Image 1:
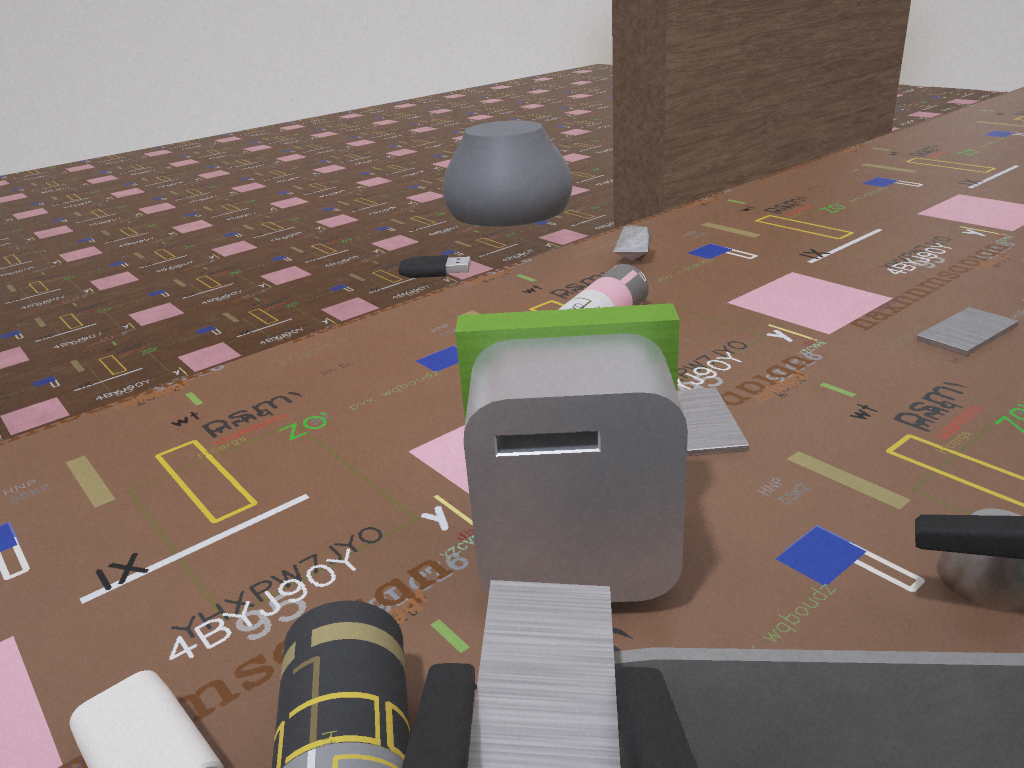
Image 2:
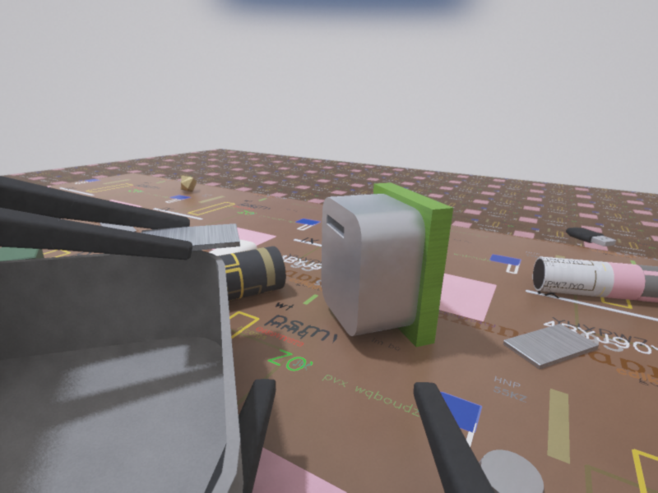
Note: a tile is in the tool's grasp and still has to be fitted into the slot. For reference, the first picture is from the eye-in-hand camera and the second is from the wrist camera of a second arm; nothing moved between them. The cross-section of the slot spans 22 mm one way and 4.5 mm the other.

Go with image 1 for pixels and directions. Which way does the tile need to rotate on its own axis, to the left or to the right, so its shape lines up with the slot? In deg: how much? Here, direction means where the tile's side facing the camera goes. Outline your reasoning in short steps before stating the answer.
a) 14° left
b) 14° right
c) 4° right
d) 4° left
Across its leading end, its midline runs from (490, 584) to (609, 591)
Matched to the slot, that would run from (491, 588) to (609, 587)
So it's rolled about 4° to the right
=> d
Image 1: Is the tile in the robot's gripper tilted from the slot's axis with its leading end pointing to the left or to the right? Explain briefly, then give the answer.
Leading end at (549, 587)
30 mm back along its center line: (544, 741)
If it were straight, that would be at (555, 740)
The difference has a component of 11.2 px to the left
At about 7.36 px/mm, that's 11.2 / 7.36 = 1.5 mm
Its tail end leans asin(1.5 / 30) = 3° that way, so its leading end points to the right
=> Right
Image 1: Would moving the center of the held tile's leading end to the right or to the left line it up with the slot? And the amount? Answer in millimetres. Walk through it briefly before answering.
Leading end at (549, 587), slot at (547, 443)
Gap along the axis ≈ 44.5 mm
Pushed straight in, it lands at (544, 445)
Its miss has a component of 2.9 px to the left
Scale that way ≈ 4.62 px/mm
Offset = 2.9 / 4.62 = 0.6 mm
=> Right, 0.6 mm
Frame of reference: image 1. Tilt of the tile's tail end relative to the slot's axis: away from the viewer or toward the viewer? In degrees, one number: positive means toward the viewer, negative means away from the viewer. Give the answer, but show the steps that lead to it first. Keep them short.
Leading end at (549, 587)
30 mm back along its center line: (544, 741)
If it were straight, that would be at (555, 740)
The difference has a component of 0.8 px away from the viewer
At about 4.97 px/mm, that's 0.8 / 4.97 = 0.2 mm
Its tail end leans asin(0.2 / 30) = 0° that way
=> 0
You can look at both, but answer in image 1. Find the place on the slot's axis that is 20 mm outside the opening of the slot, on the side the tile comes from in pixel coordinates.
(549, 498)
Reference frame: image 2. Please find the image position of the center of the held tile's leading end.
(238, 234)
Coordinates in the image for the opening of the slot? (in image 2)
(334, 225)
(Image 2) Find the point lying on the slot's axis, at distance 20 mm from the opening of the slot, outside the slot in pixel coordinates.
(293, 229)
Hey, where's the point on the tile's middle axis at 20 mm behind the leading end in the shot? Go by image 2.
(189, 238)
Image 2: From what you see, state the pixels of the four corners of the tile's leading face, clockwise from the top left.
(236, 223), (240, 241), (240, 246), (236, 228)
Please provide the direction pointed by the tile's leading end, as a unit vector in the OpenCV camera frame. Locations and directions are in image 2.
[0.96, -0.09, 0.28]
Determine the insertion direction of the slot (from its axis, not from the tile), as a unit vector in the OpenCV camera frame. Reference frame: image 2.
[0.94, -0.10, 0.33]
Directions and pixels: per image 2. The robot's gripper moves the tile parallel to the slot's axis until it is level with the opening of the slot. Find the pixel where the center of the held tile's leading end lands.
(334, 226)
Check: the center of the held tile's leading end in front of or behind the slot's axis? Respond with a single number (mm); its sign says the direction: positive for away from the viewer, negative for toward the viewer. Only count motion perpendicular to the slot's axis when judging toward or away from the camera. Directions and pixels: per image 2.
+0.8
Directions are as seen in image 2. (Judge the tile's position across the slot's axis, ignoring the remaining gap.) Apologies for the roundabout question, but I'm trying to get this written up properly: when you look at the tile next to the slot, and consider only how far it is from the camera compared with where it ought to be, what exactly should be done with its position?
Move it closer to the camera
